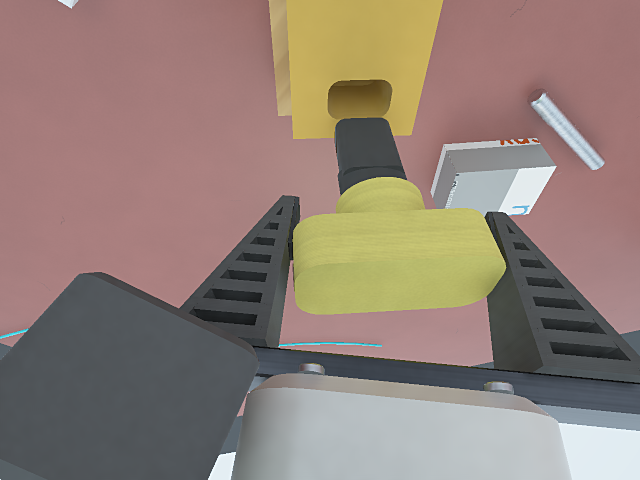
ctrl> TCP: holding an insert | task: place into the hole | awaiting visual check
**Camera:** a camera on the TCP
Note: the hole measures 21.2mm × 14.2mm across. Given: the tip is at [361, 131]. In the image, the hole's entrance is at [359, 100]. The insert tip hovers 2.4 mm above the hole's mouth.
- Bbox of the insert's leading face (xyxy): [335, 117, 387, 145]
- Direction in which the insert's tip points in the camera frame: [-0.07, -0.78, 0.63]
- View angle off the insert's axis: 36.4 deg
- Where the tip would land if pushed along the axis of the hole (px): [360, 127]
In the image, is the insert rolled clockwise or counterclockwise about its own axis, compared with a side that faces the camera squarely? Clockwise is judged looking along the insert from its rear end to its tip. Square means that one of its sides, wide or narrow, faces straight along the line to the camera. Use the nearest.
Clockwise
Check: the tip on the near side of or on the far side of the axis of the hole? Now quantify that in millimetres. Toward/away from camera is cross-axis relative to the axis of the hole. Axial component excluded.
Far side, 10.6 mm
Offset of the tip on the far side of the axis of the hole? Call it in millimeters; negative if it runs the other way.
+10.6
